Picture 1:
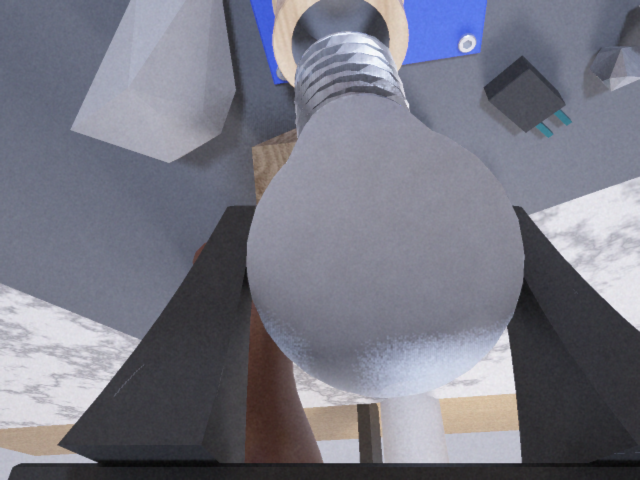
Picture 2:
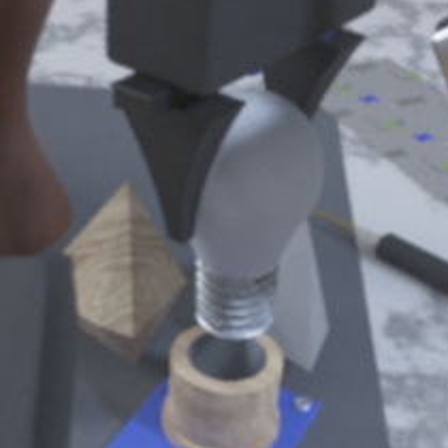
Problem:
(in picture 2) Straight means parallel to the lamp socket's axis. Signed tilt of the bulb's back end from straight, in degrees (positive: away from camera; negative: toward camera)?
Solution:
-4°
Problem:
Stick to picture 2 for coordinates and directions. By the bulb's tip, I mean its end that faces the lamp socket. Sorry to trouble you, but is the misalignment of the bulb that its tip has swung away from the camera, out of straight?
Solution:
Yes
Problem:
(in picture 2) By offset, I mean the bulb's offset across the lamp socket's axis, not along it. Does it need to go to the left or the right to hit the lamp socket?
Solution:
left
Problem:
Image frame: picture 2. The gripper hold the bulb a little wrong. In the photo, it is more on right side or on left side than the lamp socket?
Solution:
Right side
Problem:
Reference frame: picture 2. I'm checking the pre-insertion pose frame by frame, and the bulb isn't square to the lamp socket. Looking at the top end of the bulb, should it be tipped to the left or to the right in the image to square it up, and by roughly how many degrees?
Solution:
To the right, about 2°
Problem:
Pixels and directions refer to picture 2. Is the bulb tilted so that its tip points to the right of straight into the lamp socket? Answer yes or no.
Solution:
yes
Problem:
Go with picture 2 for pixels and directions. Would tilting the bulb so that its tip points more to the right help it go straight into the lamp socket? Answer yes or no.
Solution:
no
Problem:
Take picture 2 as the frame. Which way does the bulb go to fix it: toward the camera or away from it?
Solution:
Away from the camera, 1 mm.
